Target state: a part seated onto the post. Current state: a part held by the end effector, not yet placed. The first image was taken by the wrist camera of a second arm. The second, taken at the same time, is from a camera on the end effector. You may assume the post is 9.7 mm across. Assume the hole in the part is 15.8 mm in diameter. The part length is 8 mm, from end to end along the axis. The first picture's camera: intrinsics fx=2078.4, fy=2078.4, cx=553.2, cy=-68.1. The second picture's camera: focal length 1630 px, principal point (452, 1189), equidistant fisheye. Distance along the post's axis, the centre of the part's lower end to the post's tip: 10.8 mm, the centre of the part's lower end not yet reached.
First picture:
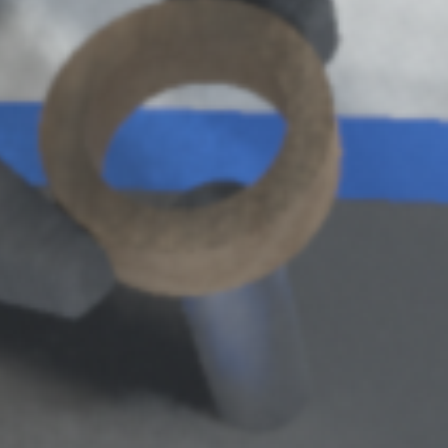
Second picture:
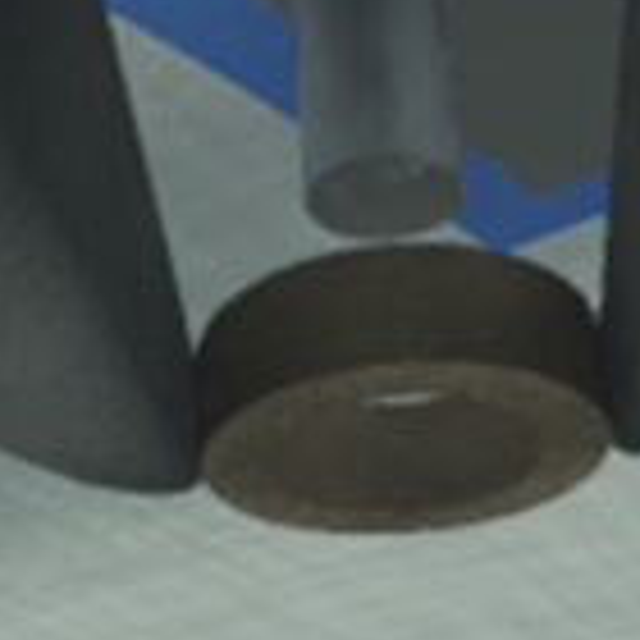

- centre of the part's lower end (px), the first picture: (199, 166)
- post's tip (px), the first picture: (218, 229)
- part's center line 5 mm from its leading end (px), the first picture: (191, 136)
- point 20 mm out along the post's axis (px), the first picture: (186, 112)
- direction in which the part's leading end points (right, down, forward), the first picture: [-0.01, 0.57, 0.82]
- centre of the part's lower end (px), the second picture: (397, 343)
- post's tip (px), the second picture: (384, 198)
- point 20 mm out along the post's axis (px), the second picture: (408, 483)
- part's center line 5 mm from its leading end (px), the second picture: (403, 417)
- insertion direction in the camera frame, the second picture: [-0.08, -1.00, -0.01]
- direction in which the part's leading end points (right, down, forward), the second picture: [-0.08, -1.00, -0.01]
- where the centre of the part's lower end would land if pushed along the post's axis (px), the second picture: (385, 196)
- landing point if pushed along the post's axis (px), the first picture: (216, 227)

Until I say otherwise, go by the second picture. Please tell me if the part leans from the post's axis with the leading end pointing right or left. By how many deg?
0°
